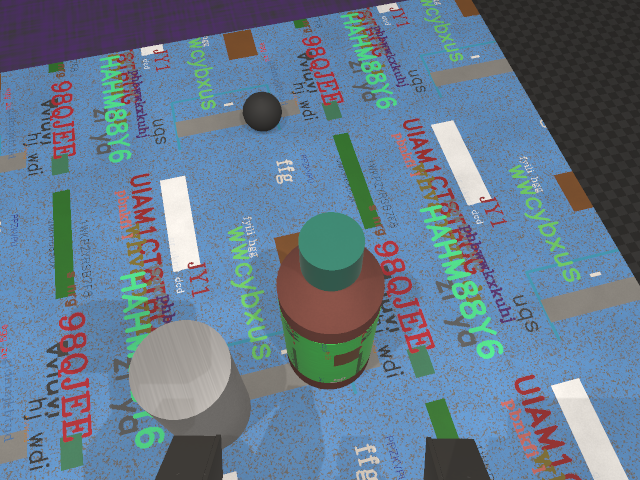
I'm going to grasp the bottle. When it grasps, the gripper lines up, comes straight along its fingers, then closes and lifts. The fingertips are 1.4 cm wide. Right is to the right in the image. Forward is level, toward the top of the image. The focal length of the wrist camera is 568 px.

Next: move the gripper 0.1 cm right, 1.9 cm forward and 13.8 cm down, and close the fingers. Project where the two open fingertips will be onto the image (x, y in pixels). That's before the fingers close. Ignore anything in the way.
(269, 459) and (379, 460)

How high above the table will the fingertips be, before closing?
4.0 cm

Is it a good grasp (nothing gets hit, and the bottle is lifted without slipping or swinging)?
No

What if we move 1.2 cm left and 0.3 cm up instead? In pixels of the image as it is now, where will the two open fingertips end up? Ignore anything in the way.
(176, 453) and (382, 455)

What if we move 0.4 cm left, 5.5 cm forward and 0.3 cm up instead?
(223, 273) and (397, 274)

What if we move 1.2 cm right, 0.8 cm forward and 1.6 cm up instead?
(262, 411) and (479, 414)

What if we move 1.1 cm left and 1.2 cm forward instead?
(188, 410) and (383, 412)

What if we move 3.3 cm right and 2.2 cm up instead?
(343, 440) and (574, 443)

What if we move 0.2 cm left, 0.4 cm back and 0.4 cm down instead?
(215, 473) and (416, 476)

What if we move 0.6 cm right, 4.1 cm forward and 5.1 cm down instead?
(267, 365) and (411, 366)
